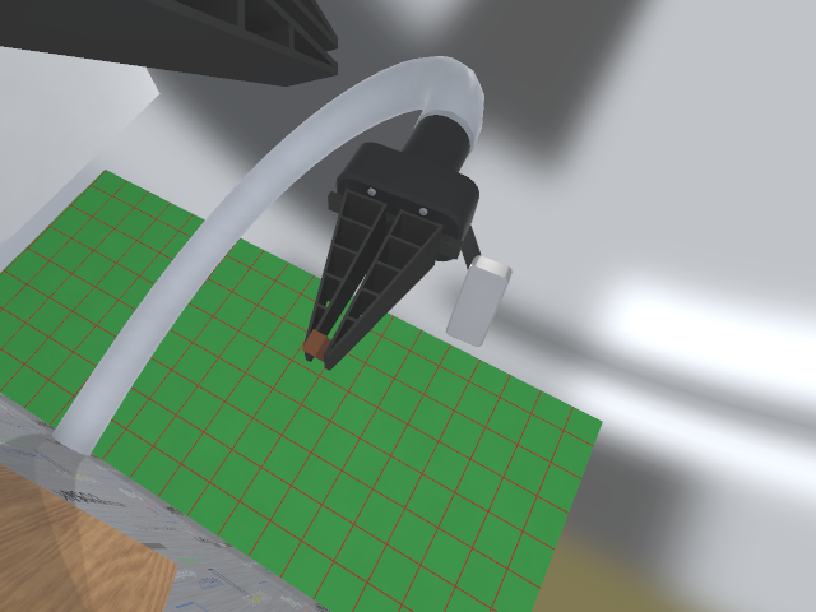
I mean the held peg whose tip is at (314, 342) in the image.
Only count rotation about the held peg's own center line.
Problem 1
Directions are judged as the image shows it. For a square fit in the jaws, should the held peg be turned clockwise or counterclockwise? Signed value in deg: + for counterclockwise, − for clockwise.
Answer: 5
